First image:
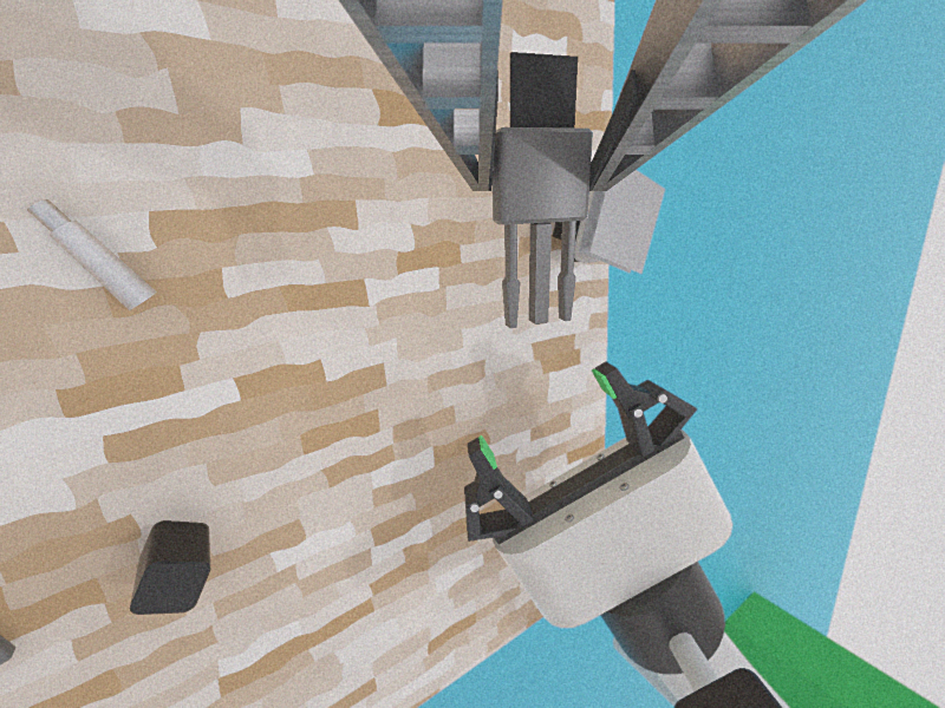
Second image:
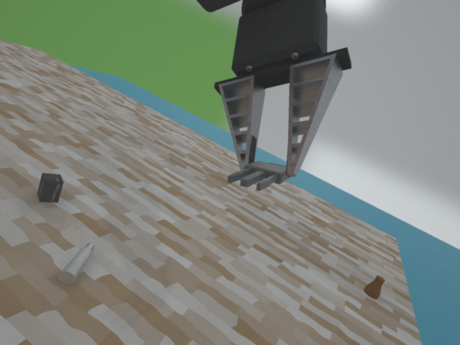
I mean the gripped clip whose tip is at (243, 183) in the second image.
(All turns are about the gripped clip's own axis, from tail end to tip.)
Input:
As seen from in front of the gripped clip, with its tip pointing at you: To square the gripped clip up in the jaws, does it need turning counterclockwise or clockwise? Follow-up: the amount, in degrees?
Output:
18.0 deg counterclockwise
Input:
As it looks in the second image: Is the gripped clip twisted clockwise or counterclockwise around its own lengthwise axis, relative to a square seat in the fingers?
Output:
Clockwise
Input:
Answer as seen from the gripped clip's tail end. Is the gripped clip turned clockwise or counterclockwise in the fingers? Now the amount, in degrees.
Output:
18.0 deg counterclockwise
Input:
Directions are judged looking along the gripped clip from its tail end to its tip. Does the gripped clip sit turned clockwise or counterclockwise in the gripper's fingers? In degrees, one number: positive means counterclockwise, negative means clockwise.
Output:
18.0
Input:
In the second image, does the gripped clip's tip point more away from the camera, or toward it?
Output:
Toward
